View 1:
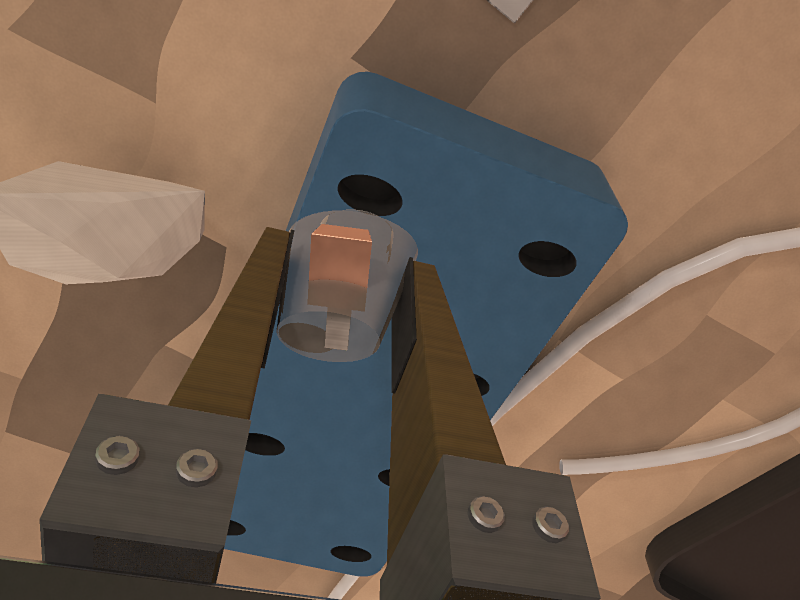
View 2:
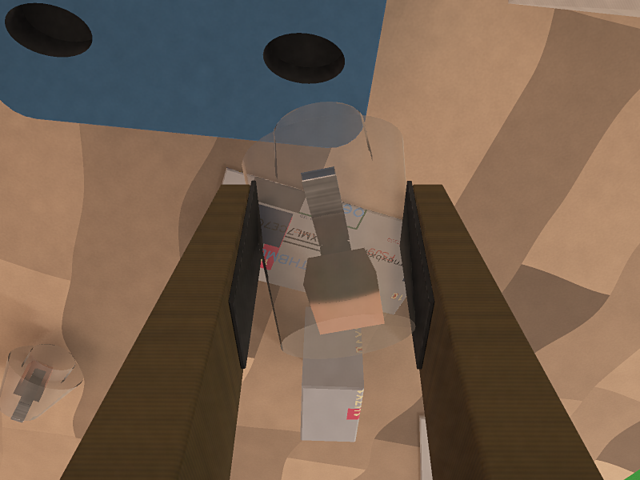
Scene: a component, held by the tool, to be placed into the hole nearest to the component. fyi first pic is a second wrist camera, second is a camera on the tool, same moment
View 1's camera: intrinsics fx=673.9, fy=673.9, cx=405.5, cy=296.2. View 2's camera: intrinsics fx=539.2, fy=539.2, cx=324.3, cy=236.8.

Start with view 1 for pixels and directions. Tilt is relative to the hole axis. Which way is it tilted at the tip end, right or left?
right
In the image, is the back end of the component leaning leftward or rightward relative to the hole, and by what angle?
Leftward, 4°
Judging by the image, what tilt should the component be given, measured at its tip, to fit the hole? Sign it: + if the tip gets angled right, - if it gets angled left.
-4°
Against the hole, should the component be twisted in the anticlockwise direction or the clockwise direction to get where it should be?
clockwise
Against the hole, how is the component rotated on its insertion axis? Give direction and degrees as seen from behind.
Anticlockwise 16°
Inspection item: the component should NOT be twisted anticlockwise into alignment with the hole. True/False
True
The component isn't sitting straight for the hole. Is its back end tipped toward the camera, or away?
Toward
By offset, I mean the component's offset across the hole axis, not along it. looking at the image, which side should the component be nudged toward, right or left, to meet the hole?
right
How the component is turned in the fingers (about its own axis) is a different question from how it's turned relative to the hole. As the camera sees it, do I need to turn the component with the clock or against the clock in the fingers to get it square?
with
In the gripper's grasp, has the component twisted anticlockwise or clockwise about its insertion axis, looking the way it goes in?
Anticlockwise
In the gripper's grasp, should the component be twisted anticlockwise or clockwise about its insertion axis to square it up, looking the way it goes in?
Clockwise
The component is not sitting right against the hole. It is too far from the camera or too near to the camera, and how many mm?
Too near to the camera, by 3.6 mm.
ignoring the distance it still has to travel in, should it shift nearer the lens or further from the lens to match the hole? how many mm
further from the lens, 3.6 mm
